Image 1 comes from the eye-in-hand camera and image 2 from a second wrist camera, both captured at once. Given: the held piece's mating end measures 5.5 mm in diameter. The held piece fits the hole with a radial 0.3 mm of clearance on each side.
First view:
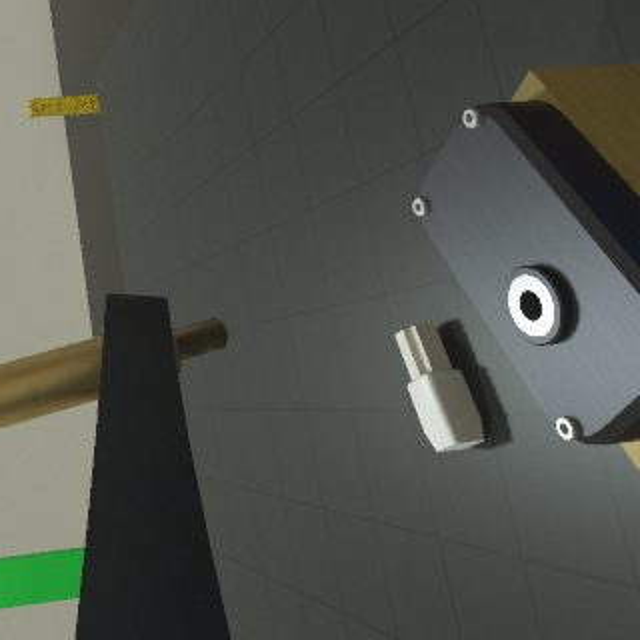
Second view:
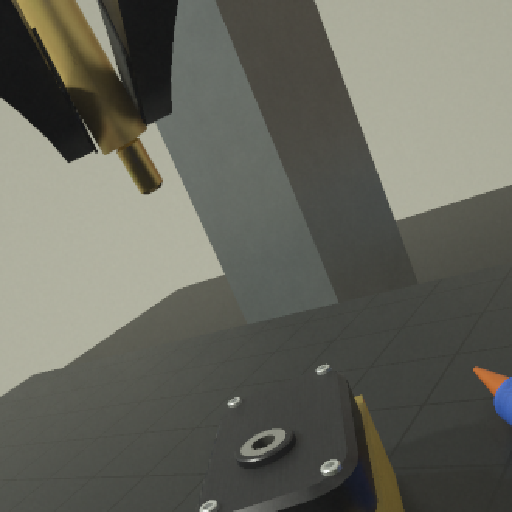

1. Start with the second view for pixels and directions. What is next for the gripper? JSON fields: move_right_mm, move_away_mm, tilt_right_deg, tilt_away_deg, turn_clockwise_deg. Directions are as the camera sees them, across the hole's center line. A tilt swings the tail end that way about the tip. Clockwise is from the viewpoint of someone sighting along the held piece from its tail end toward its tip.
{"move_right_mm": -2.1, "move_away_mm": 0.8, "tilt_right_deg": 5, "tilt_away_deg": 8, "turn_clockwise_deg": 0}
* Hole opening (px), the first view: (530,305)
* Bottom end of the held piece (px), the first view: (222,331)
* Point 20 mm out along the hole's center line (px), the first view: (435,315)
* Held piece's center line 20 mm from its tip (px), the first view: (121,361)
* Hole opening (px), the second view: (263,442)
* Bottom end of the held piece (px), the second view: (153,190)
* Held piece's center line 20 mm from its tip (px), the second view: (101,99)
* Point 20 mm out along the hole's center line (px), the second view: (228,369)
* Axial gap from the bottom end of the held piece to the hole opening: 63 mm
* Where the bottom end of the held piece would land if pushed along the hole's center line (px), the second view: (271,439)
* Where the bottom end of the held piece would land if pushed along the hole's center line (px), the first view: (537,299)
